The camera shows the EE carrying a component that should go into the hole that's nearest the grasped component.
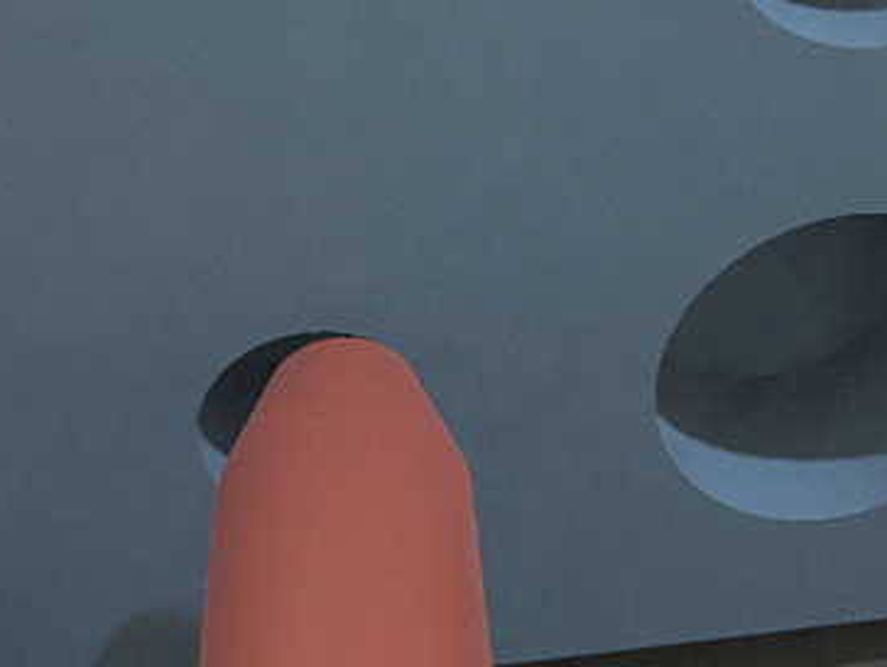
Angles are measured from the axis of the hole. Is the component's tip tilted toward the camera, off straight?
No.

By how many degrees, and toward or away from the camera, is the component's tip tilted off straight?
3 degrees, away from the camera.

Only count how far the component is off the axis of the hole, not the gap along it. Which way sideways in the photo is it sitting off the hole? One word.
right

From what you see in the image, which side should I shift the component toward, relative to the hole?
The left

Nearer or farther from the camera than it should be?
nearer

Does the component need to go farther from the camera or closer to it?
Farther from the camera, by 13.4 mm.

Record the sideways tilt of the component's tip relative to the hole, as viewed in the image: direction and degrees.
Right, 3°

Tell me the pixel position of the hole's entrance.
[313, 426]

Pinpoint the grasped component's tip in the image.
[343, 403]

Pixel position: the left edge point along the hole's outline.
[196, 440]

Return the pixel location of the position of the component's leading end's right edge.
[421, 397]

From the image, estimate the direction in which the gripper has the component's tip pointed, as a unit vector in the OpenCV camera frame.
[-0.09, -0.36, 0.93]

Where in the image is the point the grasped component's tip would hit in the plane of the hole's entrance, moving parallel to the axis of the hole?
[335, 327]

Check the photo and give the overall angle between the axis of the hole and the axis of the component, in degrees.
4 degrees

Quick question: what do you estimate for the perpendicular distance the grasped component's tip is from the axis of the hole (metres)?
0.0138 m
